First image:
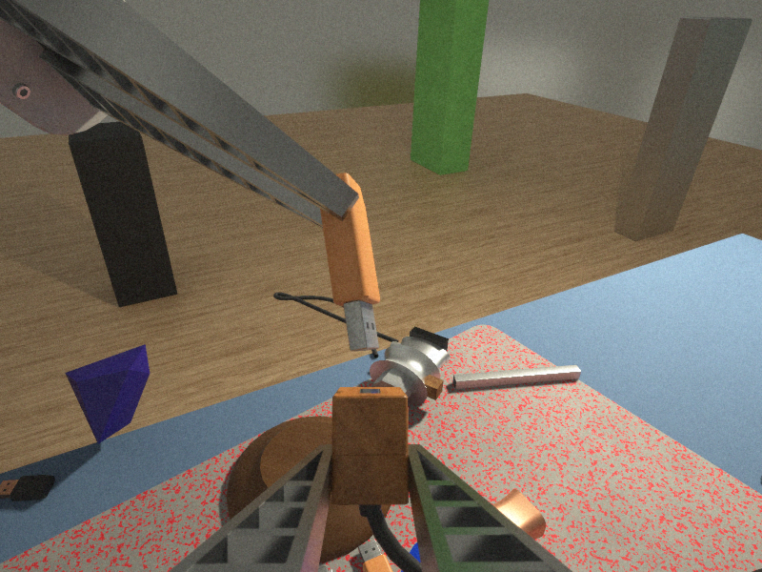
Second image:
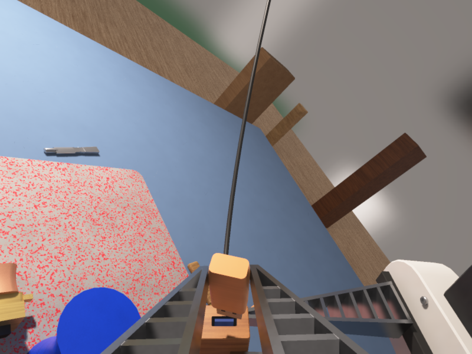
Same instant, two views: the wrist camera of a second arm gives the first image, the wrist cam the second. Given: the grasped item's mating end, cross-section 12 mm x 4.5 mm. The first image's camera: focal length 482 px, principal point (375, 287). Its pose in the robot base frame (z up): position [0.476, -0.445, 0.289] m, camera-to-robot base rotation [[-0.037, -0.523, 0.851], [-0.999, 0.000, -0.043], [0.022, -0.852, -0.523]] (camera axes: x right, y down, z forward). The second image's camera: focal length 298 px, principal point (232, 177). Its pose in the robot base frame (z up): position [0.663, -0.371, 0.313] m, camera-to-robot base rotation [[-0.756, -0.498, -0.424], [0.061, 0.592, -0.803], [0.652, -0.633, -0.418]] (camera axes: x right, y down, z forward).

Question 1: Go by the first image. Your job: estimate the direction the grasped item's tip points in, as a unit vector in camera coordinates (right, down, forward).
[0.16, 0.97, -0.16]
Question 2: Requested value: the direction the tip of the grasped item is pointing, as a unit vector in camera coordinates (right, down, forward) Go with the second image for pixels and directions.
[0.00, 0.71, 0.71]
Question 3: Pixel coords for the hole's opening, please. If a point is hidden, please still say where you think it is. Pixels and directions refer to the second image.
(224, 321)
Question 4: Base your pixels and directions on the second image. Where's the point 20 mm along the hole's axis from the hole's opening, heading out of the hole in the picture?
(225, 298)
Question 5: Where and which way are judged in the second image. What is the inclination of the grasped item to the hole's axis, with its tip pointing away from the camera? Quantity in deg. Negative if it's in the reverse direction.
9
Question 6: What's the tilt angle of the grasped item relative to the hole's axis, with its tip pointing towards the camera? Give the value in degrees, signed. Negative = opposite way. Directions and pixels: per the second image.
-9
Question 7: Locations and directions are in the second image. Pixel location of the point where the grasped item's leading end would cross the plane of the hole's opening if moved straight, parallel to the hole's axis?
(229, 323)
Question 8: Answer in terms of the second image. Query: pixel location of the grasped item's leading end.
(230, 311)
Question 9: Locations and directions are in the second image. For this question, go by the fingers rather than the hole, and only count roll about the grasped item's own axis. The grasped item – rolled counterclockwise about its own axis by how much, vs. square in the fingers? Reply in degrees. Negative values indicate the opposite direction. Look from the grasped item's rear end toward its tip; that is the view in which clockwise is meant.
-15
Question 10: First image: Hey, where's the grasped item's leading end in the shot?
(365, 349)
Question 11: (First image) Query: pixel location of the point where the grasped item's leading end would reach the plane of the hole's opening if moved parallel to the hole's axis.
(365, 391)
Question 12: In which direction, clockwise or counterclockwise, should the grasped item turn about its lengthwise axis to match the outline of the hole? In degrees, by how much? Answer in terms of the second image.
Counterclockwise, 15°
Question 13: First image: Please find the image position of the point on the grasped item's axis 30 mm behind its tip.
(347, 236)
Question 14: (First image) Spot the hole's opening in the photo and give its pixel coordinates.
(370, 391)
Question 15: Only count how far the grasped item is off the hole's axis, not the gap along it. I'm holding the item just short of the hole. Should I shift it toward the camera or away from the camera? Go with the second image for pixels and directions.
I should shift it away from the camera.
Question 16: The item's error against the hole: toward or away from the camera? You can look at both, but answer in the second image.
Toward
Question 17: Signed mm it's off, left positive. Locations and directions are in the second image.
-3 mm
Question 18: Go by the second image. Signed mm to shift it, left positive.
3 mm
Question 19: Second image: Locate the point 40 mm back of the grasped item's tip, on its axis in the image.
(229, 271)
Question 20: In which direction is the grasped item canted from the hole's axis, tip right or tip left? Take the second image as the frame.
Right
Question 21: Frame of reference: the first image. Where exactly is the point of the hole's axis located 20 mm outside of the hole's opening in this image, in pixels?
(370, 312)
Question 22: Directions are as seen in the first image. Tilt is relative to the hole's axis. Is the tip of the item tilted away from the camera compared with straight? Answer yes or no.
no
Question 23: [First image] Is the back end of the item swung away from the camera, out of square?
Yes
